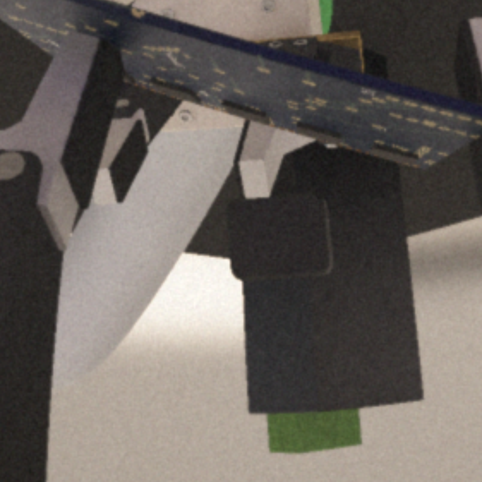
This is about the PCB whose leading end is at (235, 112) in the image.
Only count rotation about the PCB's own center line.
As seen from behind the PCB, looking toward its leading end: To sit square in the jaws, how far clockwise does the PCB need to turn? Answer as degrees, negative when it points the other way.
-17
